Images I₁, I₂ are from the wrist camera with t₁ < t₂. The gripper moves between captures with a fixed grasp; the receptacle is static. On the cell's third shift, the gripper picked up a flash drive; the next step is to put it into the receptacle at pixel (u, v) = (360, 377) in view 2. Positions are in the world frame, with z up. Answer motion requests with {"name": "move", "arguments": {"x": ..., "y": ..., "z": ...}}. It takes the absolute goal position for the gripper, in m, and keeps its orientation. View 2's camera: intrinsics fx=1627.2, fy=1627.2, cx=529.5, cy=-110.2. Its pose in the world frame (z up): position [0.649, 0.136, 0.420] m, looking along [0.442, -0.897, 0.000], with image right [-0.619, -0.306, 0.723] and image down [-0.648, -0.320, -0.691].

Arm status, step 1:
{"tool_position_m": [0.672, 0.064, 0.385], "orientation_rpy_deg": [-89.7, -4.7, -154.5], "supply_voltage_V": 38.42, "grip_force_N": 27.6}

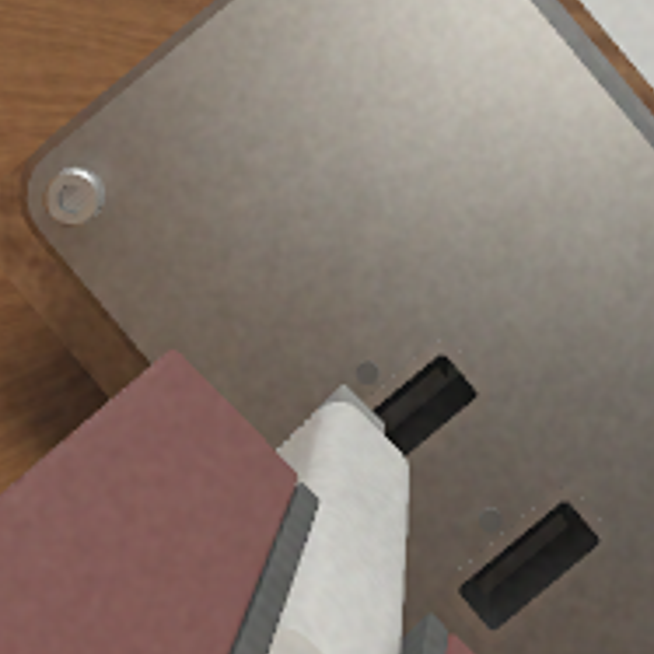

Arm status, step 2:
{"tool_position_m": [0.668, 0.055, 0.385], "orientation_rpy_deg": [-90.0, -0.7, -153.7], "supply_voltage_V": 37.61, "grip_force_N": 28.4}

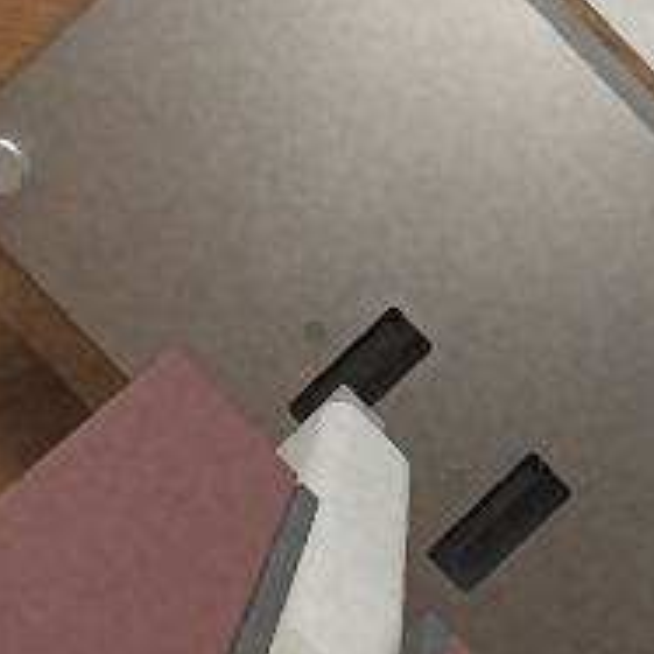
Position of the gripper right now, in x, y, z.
[0.668, 0.055, 0.385]
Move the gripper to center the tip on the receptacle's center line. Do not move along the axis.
{"name": "move", "arguments": {"x": 0.667, "y": 0.055, "z": 0.387}}
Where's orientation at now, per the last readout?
[-90.0, -0.7, -153.7]
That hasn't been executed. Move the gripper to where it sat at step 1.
{"name": "move", "arguments": {"x": 0.672, "y": 0.064, "z": 0.385}}
